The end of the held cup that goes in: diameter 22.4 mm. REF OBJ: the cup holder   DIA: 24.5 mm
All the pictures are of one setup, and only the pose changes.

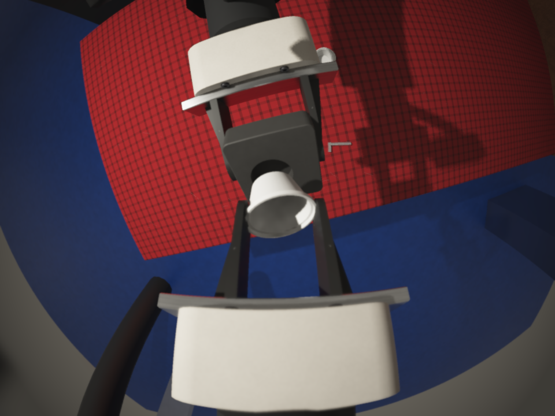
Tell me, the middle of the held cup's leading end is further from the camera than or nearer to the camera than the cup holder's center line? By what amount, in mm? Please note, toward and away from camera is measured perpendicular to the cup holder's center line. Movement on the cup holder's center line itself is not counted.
nearer, 3 mm
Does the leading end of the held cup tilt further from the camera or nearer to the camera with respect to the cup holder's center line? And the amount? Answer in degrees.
nearer, 2 degrees
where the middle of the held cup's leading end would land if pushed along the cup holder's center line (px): (271, 172)
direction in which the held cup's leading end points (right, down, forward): [-0.21, -0.78, 0.58]
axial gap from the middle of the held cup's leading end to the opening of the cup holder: 12 mm

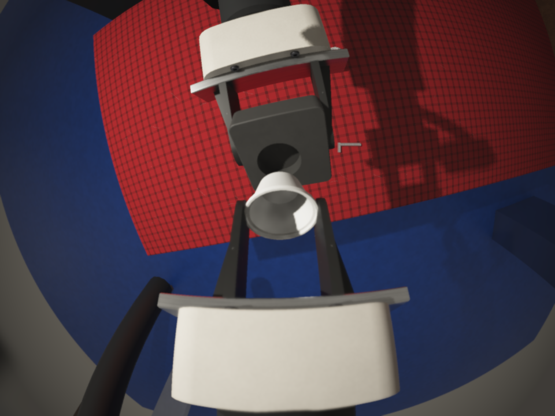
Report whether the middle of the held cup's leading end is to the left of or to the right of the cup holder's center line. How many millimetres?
0 mm
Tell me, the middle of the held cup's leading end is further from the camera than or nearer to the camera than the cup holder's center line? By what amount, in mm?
further, 8 mm
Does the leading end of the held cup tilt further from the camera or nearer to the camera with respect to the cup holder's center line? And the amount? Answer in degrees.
further, 4 degrees
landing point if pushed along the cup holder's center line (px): (279, 172)
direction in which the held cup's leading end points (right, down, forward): [-0.04, -0.71, 0.70]
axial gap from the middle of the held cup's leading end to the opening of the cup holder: 13 mm

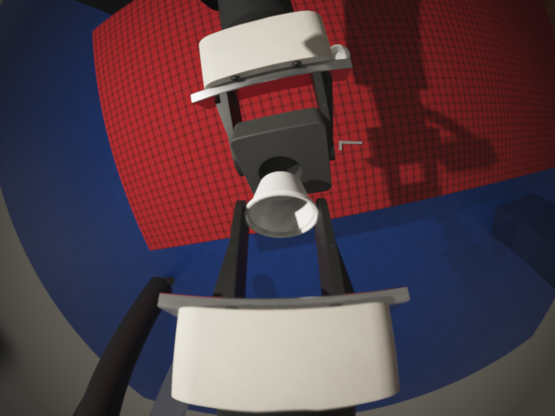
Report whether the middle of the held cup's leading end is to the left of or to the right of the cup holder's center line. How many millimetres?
0 mm
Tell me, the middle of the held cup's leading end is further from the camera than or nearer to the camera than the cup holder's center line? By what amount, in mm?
0 mm
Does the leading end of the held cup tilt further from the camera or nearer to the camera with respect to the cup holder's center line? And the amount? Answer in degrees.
0 degrees
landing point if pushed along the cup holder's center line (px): (280, 173)
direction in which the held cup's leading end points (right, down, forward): [-0.02, -0.79, 0.61]
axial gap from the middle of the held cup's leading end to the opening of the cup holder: 11 mm

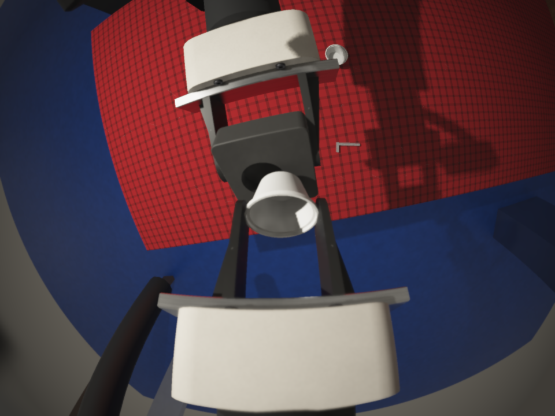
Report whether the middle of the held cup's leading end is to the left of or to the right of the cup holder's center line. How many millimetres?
right, 9 mm
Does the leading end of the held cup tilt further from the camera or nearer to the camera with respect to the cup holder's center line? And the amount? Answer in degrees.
0 degrees
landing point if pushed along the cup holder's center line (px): (280, 179)
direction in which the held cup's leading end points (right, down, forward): [-0.02, -0.79, 0.61]
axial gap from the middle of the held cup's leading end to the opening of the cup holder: 5 mm

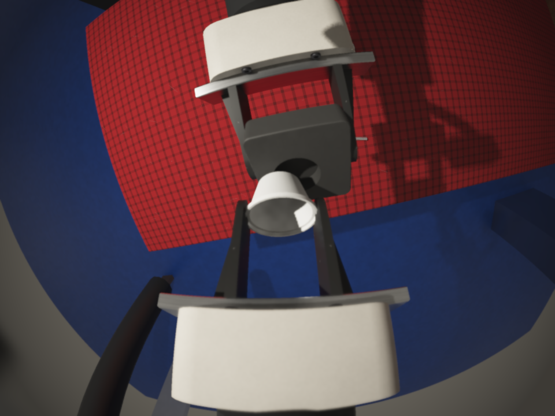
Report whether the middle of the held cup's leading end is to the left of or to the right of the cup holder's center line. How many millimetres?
left, 10 mm
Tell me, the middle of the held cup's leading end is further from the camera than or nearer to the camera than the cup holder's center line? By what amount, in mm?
further, 6 mm
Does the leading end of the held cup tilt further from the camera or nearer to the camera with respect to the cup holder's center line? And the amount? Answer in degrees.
nearer, 1 degree
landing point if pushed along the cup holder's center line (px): (279, 185)
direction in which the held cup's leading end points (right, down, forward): [-0.05, -0.82, 0.57]
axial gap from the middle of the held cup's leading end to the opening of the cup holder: 0 mm

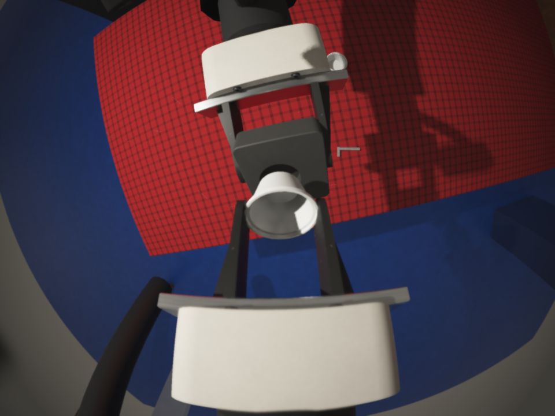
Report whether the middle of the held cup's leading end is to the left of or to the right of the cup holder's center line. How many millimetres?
0 mm
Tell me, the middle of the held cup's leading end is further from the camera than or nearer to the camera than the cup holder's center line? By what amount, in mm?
nearer, 5 mm
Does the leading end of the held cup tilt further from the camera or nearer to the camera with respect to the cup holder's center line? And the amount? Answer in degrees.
further, 4 degrees
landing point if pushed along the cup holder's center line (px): (279, 173)
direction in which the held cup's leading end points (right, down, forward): [-0.04, -0.73, 0.68]
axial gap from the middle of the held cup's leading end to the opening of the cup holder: 12 mm

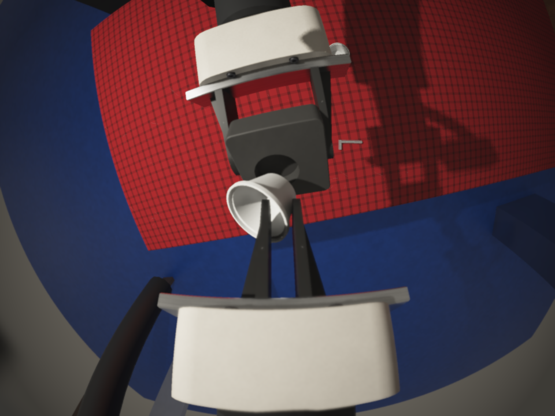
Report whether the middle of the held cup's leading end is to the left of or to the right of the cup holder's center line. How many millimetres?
0 mm
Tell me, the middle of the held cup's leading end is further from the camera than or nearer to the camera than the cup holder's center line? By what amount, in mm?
further, 5 mm
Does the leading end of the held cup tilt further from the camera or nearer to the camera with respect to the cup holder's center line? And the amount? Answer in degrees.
further, 9 degrees
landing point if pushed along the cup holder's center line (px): (277, 178)
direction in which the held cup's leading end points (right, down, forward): [0.51, -0.59, 0.63]
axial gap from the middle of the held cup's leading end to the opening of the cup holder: 10 mm

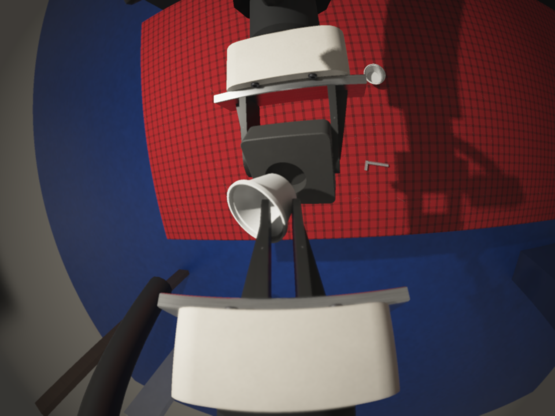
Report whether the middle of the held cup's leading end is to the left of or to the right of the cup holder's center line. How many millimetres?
left, 2 mm
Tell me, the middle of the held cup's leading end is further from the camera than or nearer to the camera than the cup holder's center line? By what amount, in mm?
nearer, 3 mm
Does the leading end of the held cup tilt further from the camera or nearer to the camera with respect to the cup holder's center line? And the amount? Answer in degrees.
further, 2 degrees
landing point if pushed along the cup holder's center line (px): (283, 174)
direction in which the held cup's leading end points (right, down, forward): [0.56, -0.56, 0.62]
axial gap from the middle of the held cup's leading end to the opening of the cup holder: 15 mm
